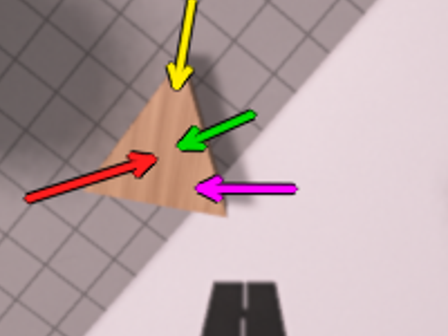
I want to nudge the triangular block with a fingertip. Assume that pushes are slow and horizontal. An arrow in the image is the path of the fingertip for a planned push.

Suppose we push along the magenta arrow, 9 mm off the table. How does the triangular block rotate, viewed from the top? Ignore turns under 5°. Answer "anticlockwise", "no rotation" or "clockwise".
clockwise
